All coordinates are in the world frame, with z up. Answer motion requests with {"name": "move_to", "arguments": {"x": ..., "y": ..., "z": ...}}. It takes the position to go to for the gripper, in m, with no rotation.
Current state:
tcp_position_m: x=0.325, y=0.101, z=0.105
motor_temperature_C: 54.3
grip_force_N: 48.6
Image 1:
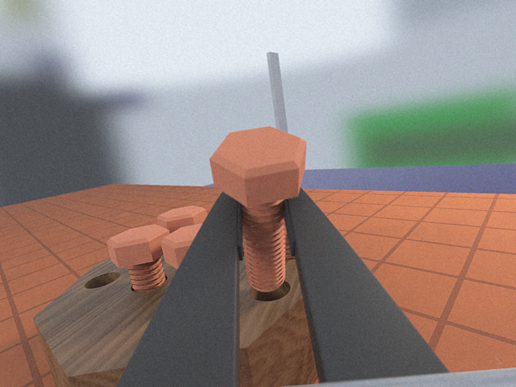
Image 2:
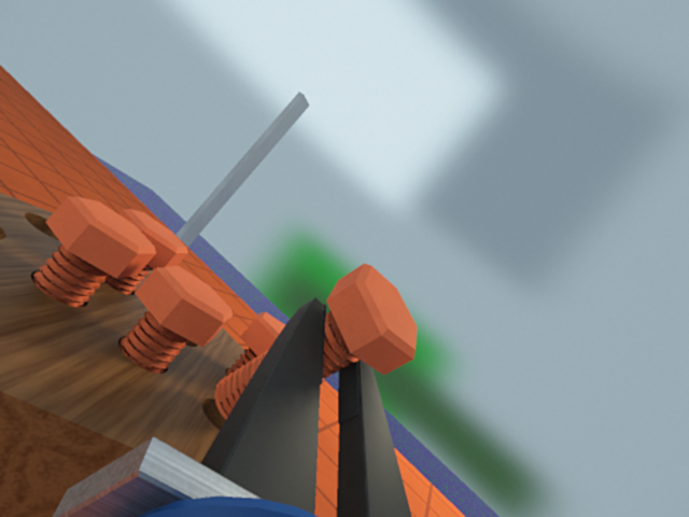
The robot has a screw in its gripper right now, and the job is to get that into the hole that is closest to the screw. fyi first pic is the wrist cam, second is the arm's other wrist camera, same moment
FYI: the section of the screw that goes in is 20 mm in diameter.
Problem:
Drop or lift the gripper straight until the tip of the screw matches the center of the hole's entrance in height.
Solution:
{"name": "move_to", "arguments": {"x": 0.325, "y": 0.101, "z": 0.098}}
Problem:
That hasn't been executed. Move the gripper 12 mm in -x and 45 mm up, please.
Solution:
{"name": "move_to", "arguments": {"x": 0.313, "y": 0.101, "z": 0.150}}
